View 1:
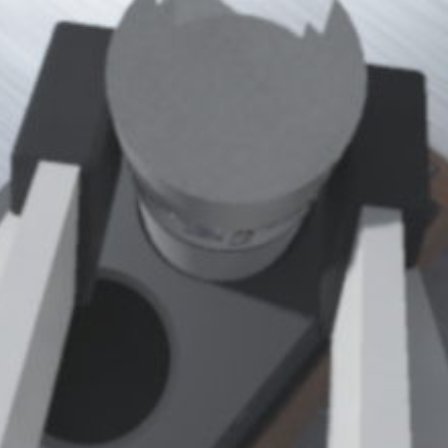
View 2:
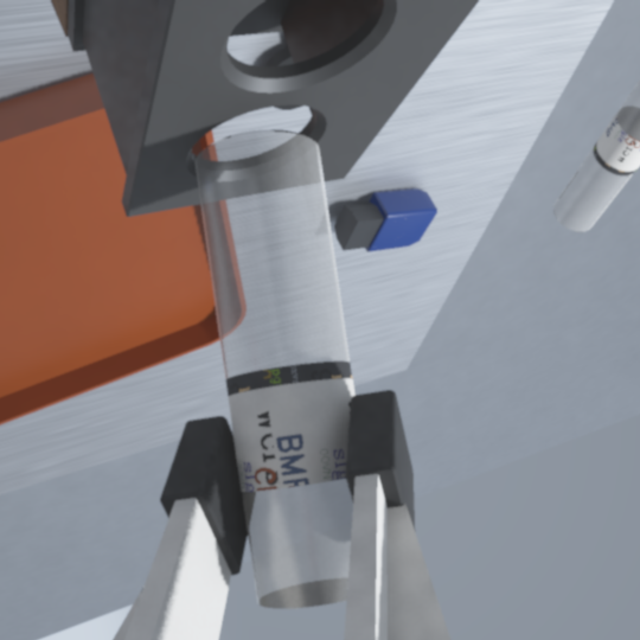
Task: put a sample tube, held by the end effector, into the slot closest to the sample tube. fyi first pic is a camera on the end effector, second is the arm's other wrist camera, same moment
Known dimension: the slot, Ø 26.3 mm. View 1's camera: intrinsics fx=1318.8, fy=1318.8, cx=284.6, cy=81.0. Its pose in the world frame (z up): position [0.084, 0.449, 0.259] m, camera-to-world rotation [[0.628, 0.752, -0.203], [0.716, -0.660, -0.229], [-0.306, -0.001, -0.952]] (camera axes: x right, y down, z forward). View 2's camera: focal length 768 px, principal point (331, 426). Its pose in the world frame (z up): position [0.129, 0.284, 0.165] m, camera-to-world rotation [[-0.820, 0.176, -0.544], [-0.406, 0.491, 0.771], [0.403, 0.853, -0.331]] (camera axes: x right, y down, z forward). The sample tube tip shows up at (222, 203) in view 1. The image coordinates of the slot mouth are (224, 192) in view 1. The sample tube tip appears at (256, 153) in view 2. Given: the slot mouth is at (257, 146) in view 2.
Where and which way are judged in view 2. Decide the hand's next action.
Tilt the sample tube's back end 10° right, pivoting on its tip. Move the sample tube 2 mm to the far side. Then push it straight in.
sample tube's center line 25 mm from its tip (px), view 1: (224, 178)
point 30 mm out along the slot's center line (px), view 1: (190, 156)
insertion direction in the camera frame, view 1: [0.12, 0.25, 0.96]
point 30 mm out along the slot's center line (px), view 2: (304, 286)
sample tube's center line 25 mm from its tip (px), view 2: (274, 277)
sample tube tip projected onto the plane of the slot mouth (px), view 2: (253, 143)
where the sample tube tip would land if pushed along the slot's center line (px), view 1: (224, 205)
